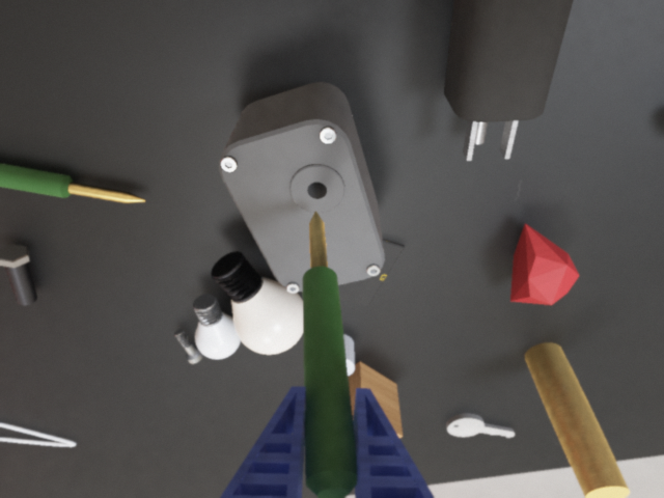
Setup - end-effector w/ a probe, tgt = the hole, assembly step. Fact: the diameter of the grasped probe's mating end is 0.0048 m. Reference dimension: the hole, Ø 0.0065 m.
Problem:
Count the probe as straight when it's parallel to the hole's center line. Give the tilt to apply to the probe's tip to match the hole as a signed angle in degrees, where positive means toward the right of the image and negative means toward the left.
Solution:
+5°
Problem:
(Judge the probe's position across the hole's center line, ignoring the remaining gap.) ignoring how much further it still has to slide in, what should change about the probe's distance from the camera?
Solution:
make it closer
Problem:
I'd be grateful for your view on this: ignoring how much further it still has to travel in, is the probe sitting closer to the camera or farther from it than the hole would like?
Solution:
farther
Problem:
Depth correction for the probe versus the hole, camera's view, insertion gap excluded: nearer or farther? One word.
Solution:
nearer
